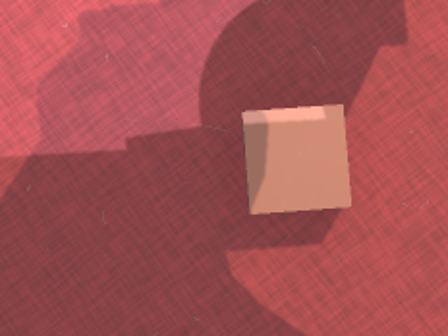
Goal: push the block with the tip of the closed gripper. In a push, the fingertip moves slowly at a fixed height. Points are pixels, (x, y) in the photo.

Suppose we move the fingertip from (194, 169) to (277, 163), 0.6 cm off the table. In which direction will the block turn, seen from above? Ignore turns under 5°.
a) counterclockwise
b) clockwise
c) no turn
c

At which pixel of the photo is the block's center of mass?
(294, 161)

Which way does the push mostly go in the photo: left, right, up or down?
right
